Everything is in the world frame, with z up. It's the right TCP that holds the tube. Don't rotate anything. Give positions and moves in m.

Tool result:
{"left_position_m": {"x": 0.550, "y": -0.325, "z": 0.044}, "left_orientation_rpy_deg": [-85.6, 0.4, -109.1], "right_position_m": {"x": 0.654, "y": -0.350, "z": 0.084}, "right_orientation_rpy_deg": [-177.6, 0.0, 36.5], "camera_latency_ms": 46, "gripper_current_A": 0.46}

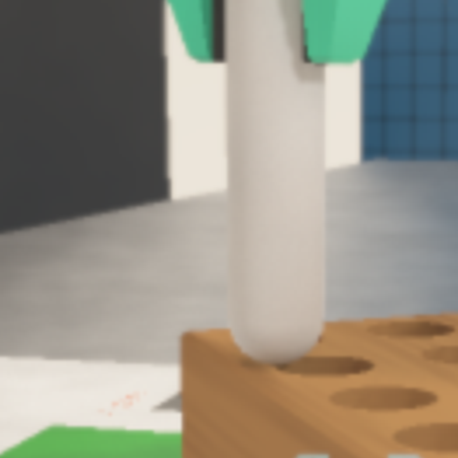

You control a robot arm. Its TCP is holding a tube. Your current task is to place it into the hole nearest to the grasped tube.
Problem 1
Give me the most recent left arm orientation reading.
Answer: [-85.6, 0.4, -109.1]

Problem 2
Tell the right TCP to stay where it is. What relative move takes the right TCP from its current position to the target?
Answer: {"x": 0.000, "y": 0.000, "z": 0.000}
